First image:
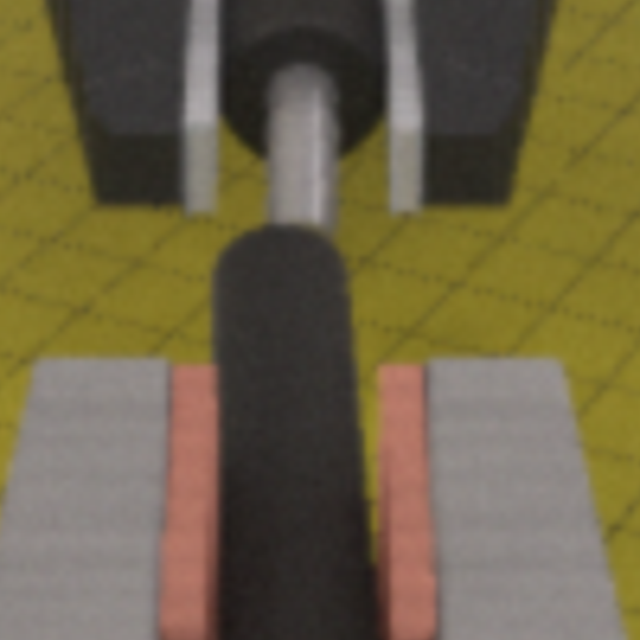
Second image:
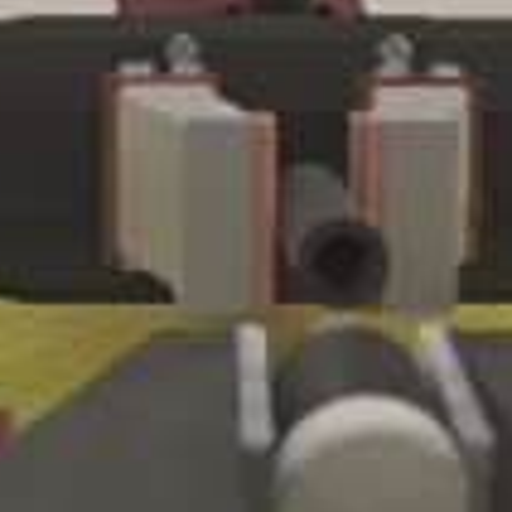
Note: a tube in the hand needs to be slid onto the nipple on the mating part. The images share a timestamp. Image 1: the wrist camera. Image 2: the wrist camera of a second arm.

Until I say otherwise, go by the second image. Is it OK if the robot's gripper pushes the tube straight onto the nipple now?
No. Tilt the tube's tail end 2.1 degrees right, pivoting on its leading end. Move the tube 1.5 mm left and 4.4 mm down in the image. Then push it straight on.

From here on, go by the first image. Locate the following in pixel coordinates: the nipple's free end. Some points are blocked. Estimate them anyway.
(302, 245)

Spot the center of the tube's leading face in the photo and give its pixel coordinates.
(279, 280)

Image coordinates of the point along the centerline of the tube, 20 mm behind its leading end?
(290, 461)

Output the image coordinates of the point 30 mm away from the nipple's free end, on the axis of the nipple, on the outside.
(303, 494)

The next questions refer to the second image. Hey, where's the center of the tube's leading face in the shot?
(343, 264)

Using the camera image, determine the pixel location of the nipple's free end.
(333, 338)

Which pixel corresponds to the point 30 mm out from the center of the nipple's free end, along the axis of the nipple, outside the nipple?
(318, 271)

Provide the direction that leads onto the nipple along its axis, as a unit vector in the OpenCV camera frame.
[0.02, 0.20, -0.98]

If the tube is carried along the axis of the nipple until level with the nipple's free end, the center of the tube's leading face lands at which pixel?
(350, 290)

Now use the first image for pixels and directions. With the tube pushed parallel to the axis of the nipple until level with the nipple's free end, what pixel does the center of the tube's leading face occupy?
(280, 190)

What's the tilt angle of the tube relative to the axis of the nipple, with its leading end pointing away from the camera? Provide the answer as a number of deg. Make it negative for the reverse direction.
-1.7

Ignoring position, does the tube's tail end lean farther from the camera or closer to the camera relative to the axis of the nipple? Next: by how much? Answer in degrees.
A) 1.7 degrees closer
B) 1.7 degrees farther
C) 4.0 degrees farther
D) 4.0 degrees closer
B
